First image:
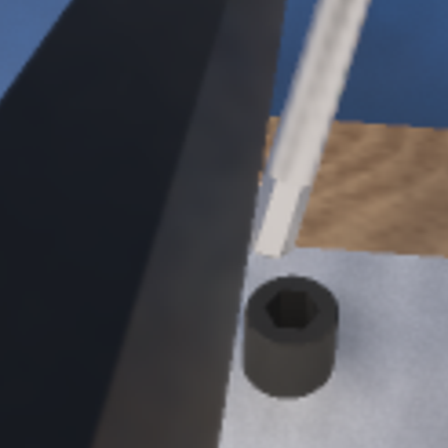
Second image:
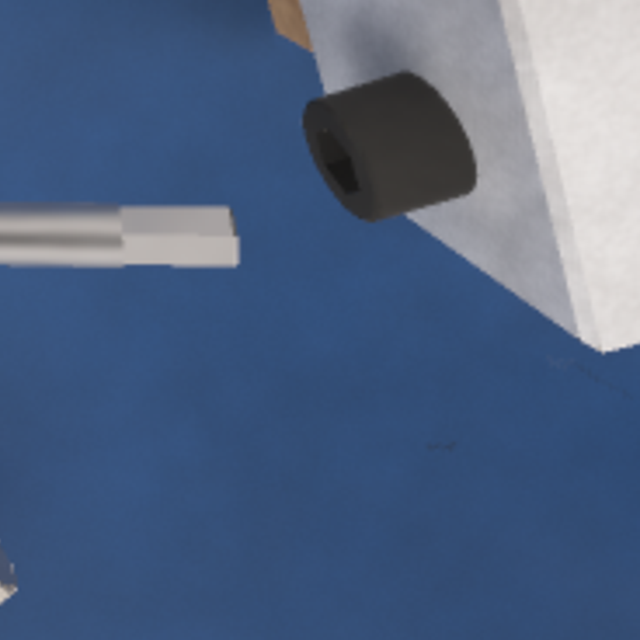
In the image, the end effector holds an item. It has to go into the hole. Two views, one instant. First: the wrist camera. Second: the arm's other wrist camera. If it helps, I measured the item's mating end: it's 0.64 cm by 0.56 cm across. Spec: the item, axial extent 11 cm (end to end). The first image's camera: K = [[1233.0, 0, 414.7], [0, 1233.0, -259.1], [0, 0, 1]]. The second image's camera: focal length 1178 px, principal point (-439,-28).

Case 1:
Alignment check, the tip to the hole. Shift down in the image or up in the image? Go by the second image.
Up
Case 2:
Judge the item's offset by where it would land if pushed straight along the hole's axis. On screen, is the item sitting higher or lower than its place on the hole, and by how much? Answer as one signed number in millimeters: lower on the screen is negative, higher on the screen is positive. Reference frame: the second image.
-3.9 mm
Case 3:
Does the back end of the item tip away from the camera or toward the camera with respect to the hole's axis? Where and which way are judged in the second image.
Away
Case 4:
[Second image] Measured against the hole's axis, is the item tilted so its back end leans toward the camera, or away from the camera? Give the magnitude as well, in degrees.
Away, 7°
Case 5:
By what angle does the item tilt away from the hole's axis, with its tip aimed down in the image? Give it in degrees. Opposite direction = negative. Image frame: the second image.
18
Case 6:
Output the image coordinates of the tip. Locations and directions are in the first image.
(267,246)
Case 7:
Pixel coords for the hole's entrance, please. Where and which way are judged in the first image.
(292,309)
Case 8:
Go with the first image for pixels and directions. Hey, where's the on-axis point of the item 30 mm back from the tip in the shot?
(336,24)
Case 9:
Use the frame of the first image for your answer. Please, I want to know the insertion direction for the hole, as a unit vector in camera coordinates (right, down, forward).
[-0.09, 0.93, 0.35]
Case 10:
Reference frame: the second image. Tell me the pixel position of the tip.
(233,237)
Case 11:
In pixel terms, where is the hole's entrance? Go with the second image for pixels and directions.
(337,161)
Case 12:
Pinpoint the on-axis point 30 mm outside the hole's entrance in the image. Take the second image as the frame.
(28,254)
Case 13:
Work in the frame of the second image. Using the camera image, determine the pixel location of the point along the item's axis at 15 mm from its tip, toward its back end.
(66,234)
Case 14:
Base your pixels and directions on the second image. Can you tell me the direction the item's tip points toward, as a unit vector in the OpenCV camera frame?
[0.92, -0.07, -0.38]
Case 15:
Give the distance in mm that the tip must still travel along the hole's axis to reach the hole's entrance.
11.4 mm
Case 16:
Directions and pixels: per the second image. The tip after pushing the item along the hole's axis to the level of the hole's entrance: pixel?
(355,201)
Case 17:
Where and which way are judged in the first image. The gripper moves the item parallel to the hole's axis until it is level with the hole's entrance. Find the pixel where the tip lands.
(262,316)
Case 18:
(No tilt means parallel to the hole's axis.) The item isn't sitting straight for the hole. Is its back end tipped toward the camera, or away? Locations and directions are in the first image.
Away
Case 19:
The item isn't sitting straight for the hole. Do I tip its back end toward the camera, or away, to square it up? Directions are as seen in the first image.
Toward
